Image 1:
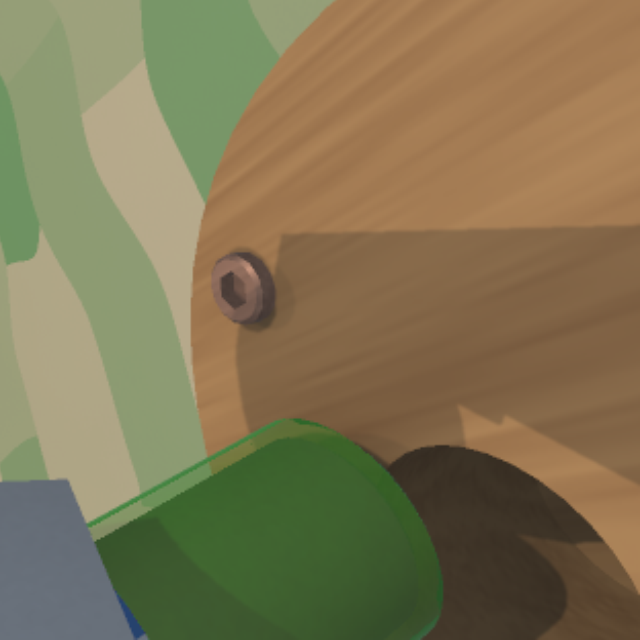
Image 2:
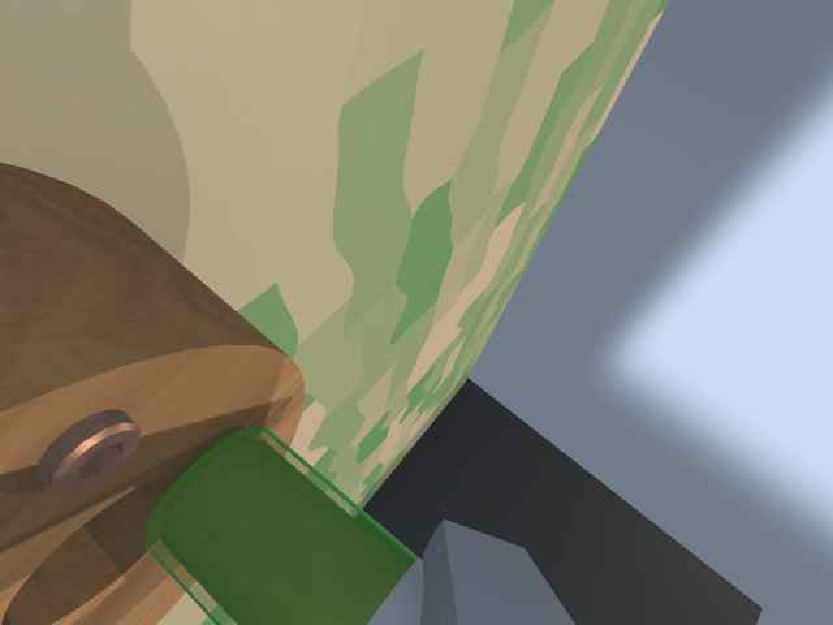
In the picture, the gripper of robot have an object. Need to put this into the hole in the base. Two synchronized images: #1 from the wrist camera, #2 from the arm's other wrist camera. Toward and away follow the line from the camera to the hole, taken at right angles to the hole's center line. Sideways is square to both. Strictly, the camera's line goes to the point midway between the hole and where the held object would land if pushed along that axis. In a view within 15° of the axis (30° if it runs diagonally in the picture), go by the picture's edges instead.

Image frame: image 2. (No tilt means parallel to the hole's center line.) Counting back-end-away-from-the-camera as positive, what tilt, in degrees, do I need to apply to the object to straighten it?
7 degrees

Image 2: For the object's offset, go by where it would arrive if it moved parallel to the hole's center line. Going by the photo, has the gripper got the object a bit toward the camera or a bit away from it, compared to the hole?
A bit away from the camera, 3.7 mm.

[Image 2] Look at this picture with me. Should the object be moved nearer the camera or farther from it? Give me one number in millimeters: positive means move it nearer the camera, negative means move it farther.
+3.7 mm

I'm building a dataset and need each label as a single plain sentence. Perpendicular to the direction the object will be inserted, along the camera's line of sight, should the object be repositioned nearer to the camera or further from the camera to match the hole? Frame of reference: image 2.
It should be repositioned nearer to the camera.

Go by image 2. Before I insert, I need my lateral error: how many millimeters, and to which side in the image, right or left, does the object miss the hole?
11.6 mm, right

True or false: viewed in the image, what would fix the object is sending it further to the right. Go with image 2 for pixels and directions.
False

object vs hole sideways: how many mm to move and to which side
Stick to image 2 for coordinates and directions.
11.6 mm, left
